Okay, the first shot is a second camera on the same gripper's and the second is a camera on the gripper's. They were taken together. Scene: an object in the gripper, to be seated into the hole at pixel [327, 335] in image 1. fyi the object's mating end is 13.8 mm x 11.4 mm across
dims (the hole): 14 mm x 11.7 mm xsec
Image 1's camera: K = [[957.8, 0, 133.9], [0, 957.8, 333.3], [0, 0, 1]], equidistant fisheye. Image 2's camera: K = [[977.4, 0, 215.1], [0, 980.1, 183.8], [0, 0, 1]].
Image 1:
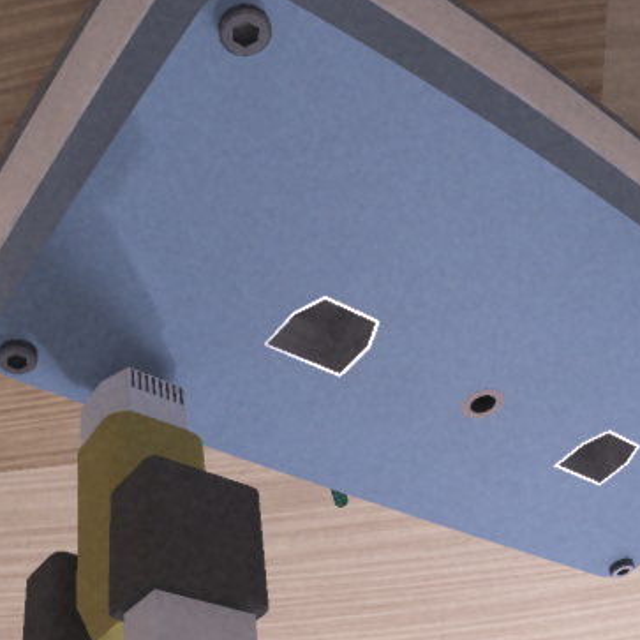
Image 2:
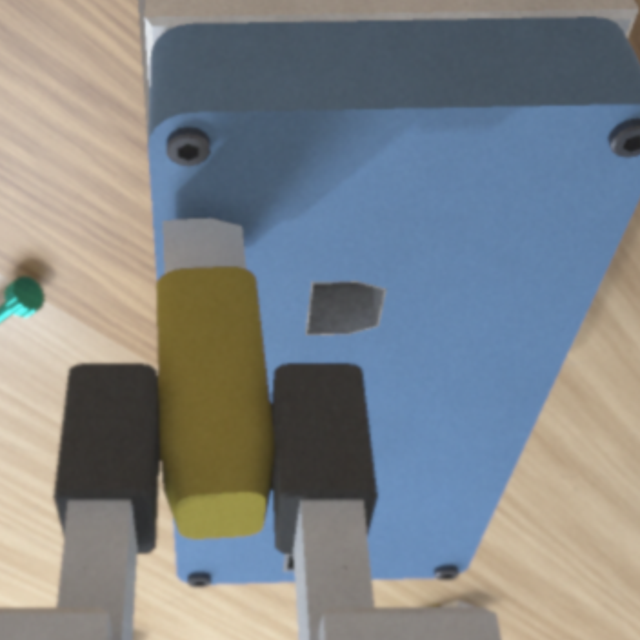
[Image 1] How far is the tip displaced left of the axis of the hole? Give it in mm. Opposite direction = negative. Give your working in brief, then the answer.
Tip at (137, 399), hole at (327, 335)
Gap along the axis ≈ 2.4 mm
Pushed straight in, it lands at (137, 387)
Its miss has a component of 195.5 px left
Scale that way ≈ 6.62 px/mm
Offset = 195.5 / 6.62 = 29.5 mm
=> 29.5
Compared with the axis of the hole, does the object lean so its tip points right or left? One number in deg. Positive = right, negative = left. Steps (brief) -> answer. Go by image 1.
Tip at (137, 399)
10 mm back along its center line: (140, 449)
If it were straight, that would be at (138, 451)
The difference has a component of 1.4 px right
At about 6.83 px/mm, that's 1.4 / 6.83 = 0.2 mm
Its back end leans asin(0.2 / 10) = 1° that way, so its tip points left
=> -1
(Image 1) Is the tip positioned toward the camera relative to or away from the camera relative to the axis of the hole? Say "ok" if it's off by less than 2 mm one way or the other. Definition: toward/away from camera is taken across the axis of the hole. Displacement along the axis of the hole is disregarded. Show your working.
Image 1: tip at (137, 399), hole at (327, 335)
Image 2: tip at (202, 248), hole at (345, 308)
Let g be the gap along the axis, d the offset away from image 1's camera, and s the offset to the right in image 1
s ≈ -29.5 mm
In image 1 it looks 3.3 mm out along the axis: 0.72 g + 0.68 d + 0.1 s = 3.3
In image 2 it looks -19.5 mm across the axis (right is positive): -0.89 d + 0.46 s = -19.5
Solving: g = 2.4 mm, d = 6.7 mm
=> Away
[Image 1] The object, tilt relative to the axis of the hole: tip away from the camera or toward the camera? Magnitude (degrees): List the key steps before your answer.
If it were straight, the object would be seen about 49° from end-on
It's seen about 47° from end-on
Its back end leans 49 - 47 = 2° toward the camera, so its tip points away from the camera
=> Away, 2°
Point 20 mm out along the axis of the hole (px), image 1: (349, 440)
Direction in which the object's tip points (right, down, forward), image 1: [-0.03, -0.69, 0.73]
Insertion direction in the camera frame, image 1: [-0.02, -0.71, 0.71]
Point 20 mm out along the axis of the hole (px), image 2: (361, 416)
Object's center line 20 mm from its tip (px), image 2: (210, 362)
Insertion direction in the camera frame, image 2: [-0.03, -0.72, 0.69]
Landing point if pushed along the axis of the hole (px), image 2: (202, 235)
